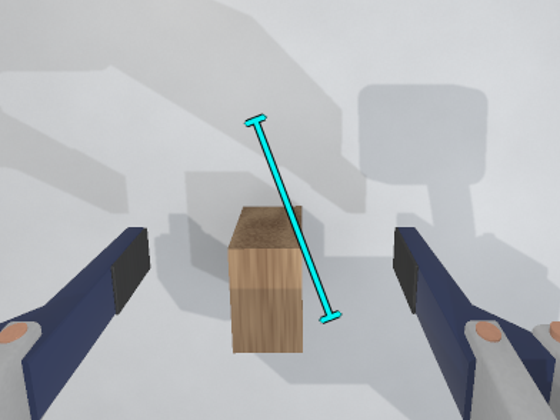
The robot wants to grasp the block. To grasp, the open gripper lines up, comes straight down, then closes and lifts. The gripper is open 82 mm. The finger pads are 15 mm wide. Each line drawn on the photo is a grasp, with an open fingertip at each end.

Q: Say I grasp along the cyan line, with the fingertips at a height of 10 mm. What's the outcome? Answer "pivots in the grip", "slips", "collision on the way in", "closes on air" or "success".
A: slips
